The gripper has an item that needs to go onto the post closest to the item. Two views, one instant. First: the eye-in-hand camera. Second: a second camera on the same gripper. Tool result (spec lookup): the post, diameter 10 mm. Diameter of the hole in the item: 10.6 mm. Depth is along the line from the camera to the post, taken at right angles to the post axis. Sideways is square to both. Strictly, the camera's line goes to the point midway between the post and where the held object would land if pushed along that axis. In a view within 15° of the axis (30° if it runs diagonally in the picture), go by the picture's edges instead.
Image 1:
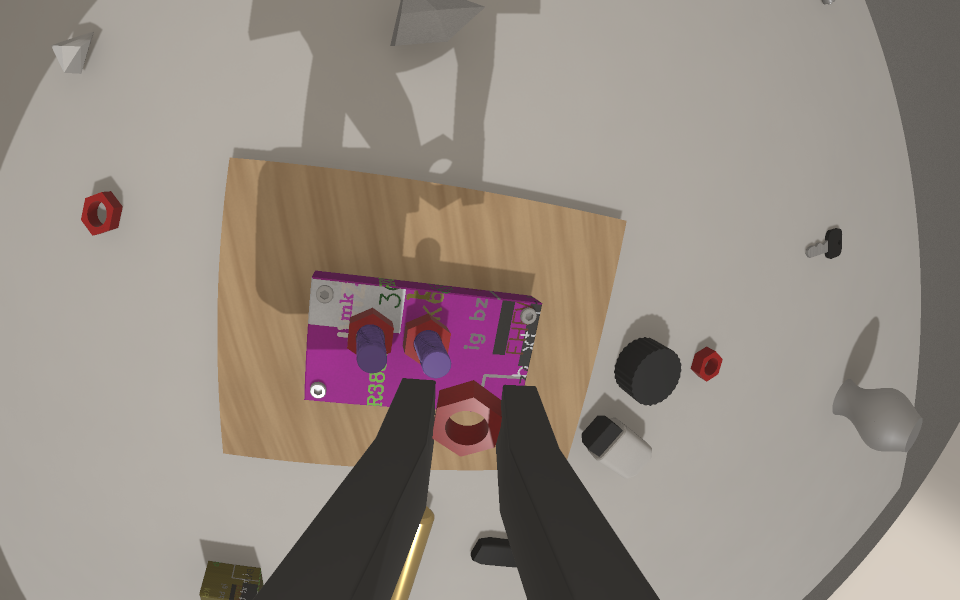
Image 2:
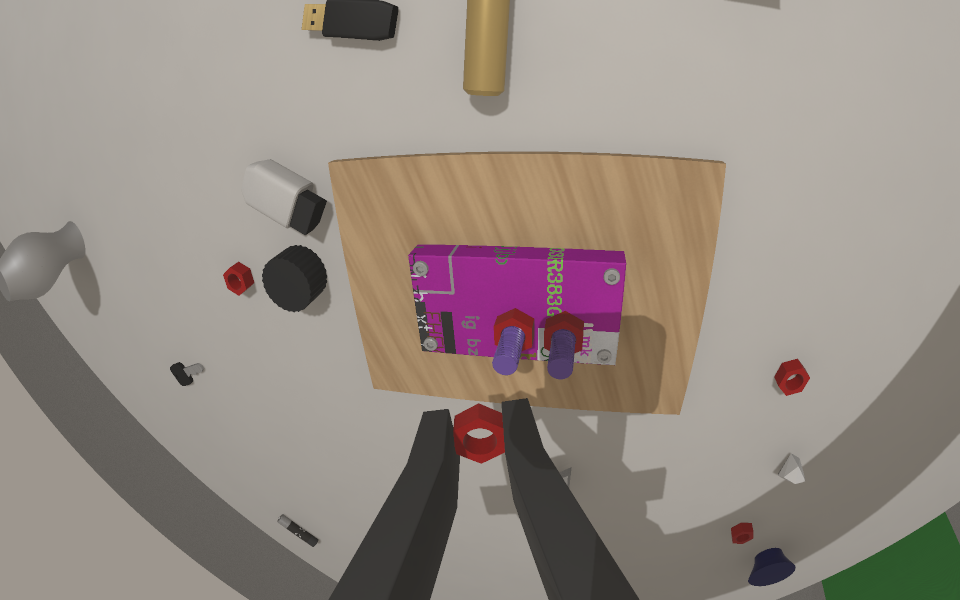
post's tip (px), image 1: [436, 365]
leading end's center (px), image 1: [467, 409]
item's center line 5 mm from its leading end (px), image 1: [467, 420]
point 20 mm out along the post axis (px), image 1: [448, 392]
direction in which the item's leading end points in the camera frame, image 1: [-0.01, -0.35, 0.94]
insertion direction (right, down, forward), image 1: [-0.25, -0.25, 0.93]
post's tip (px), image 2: [504, 365]
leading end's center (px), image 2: [480, 425]
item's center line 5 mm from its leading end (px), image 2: [480, 435]
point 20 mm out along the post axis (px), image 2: [494, 400]
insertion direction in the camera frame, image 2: [0.22, -0.48, 0.85]
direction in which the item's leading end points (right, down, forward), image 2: [0.00, -0.36, 0.93]
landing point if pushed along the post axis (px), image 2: [498, 367]
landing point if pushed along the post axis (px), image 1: [444, 362]

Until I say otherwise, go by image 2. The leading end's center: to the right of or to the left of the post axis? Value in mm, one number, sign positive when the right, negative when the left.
-2.1

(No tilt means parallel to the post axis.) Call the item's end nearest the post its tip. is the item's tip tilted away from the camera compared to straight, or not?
yes

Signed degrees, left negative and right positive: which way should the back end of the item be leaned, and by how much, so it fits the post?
-10.4°

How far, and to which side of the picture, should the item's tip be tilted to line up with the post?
10.4° to the right

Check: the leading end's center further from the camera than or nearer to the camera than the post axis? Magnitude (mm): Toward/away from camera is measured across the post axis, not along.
further, 1.7 mm

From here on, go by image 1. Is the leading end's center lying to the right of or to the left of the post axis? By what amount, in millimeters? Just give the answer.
right, 2.7 mm
